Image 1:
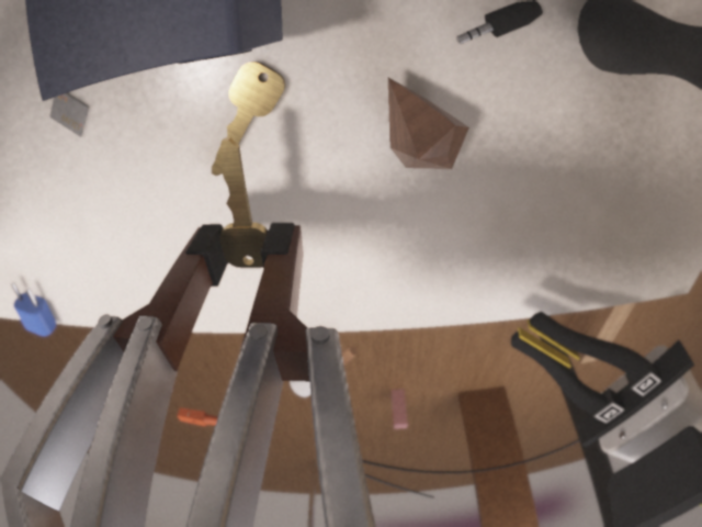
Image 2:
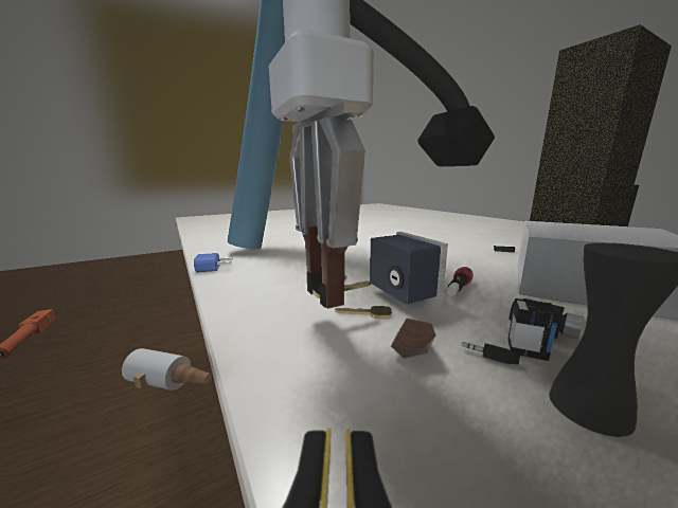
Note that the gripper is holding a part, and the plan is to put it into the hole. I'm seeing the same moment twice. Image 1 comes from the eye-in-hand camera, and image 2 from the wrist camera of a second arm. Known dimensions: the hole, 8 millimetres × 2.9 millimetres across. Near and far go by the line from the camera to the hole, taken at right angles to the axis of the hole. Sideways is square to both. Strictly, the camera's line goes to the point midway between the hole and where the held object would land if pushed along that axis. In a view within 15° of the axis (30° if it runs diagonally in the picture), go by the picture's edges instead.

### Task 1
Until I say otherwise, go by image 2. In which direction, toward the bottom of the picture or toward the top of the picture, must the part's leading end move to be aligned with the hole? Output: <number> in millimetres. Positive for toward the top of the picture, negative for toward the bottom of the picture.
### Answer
0

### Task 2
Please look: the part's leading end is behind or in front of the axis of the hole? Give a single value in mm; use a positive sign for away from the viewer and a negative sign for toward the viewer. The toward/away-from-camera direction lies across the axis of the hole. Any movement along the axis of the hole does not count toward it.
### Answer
0

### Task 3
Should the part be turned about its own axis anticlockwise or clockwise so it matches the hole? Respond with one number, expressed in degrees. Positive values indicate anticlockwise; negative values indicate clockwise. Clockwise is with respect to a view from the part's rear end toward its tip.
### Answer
0

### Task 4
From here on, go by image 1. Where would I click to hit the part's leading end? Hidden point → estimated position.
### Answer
[226, 139]

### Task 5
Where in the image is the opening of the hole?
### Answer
[215, 56]

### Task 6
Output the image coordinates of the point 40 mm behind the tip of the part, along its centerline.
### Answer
[246, 244]

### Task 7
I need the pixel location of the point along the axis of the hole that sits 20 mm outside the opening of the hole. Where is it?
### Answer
[223, 120]

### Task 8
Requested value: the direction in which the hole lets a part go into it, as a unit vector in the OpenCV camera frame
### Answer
[0.00, -0.79, -0.61]

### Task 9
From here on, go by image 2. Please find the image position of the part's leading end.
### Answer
[369, 282]

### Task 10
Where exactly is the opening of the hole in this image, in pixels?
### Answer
[394, 277]

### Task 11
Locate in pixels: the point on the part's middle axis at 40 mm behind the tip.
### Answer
[326, 291]

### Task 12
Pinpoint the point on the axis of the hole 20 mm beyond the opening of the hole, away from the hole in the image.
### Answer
[375, 281]

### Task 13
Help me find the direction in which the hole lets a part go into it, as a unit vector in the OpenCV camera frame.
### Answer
[0.89, -0.14, 0.43]

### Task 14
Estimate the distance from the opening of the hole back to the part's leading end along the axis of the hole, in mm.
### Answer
26 mm

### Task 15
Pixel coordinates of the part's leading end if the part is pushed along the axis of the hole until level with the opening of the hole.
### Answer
[394, 277]

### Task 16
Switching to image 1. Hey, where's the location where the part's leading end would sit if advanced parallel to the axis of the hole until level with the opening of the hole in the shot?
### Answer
[215, 56]
